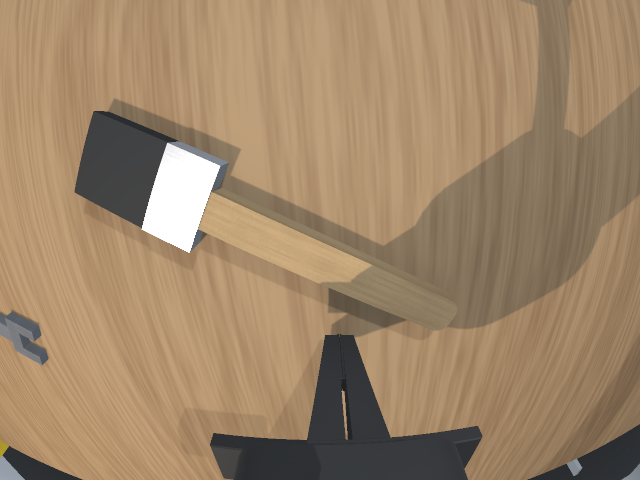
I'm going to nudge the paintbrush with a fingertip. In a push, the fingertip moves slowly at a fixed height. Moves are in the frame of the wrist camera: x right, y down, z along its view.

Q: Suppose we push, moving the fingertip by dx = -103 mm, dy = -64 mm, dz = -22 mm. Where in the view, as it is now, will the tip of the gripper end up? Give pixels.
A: (128, 214)

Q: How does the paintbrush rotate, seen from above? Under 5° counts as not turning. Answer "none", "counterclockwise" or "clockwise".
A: none

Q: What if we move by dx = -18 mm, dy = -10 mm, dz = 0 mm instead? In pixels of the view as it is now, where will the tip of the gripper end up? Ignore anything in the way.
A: (304, 321)

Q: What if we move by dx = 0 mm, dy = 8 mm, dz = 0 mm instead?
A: (338, 355)

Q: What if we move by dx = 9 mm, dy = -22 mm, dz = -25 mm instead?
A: (363, 309)
